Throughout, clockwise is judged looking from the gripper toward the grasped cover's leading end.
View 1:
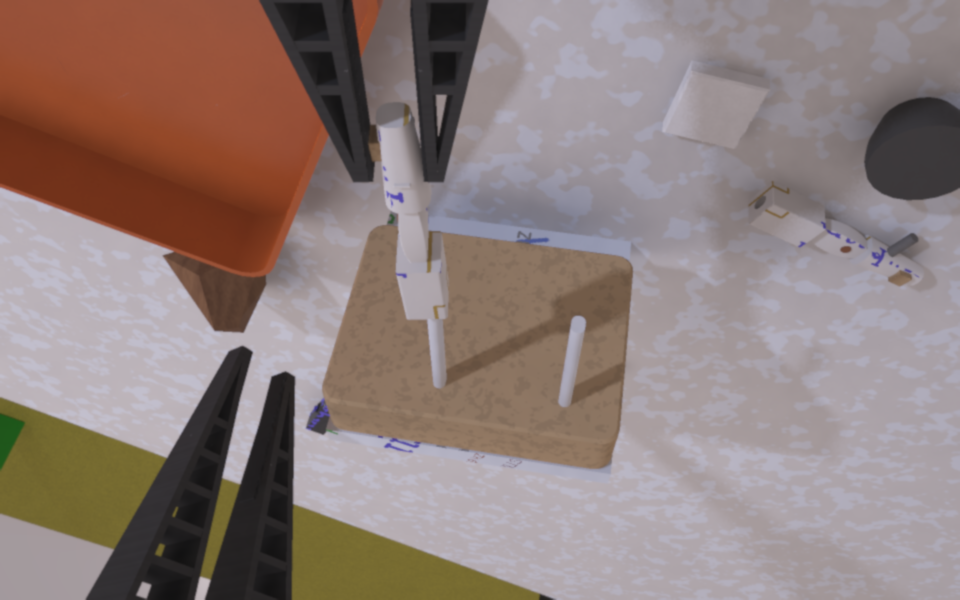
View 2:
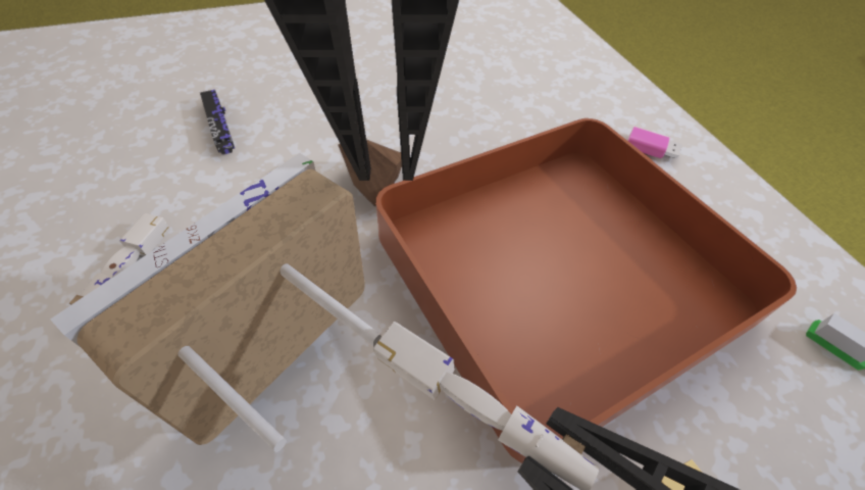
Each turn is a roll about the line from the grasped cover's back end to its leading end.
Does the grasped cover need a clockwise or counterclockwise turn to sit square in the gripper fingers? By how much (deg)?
0.0°

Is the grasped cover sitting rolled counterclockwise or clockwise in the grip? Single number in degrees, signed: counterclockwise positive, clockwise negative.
0.0
